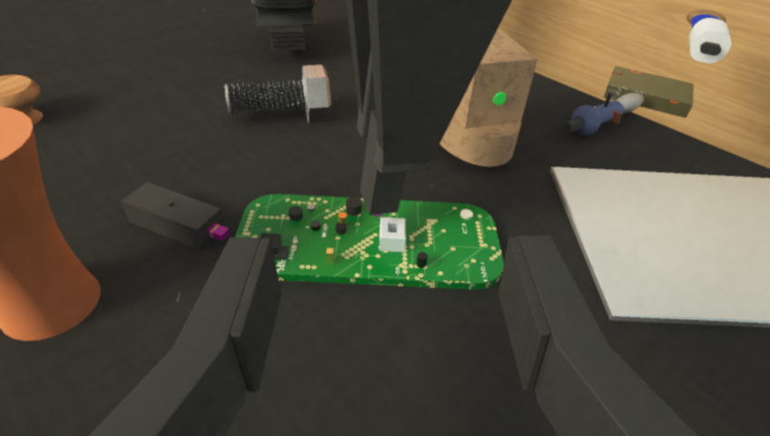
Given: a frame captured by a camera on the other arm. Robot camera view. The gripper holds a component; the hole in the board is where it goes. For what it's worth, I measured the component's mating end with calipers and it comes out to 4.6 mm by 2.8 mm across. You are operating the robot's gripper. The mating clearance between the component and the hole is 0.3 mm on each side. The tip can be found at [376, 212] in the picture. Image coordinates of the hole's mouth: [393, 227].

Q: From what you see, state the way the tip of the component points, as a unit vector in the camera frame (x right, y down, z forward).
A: [-0.14, 0.70, 0.70]

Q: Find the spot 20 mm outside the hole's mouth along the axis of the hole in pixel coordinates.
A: [396, 184]

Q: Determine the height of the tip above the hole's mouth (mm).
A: 1.1 mm

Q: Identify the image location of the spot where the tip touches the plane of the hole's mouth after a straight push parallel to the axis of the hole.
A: [376, 214]

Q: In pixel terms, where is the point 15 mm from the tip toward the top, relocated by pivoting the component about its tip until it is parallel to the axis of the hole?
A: [378, 181]

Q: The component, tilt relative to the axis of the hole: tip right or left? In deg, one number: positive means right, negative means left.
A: -5.3

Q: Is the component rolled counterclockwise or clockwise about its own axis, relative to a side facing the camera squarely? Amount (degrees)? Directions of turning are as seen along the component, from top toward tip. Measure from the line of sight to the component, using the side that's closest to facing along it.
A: Can't tell exactly from this view: somewhere between 2.0° counterclockwise and 30.0° counterclockwise. I'd look again from closer, or from another side.

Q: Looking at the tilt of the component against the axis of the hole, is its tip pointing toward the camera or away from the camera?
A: Away

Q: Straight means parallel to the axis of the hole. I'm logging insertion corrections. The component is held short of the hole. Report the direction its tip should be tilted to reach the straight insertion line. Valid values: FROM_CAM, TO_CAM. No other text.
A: TO_CAM

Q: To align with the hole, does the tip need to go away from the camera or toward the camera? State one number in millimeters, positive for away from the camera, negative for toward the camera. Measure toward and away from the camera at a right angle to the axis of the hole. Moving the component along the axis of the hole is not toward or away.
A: -6.4

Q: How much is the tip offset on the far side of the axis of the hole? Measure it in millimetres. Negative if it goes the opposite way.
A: 6.4

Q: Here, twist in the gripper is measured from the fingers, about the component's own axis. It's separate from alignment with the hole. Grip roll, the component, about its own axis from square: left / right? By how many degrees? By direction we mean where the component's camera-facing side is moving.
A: Hard to tell from this view: probably between 22.0° left and 7.0° right. I'd look again from closer, or from another side.

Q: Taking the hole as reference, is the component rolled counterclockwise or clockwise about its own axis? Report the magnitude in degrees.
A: Hard to tell from this view: somewhere between 5.0° clockwise and 24.0° counterclockwise. I'd look again from closer, or from another side.

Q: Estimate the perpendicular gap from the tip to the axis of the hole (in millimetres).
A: 9.2 mm
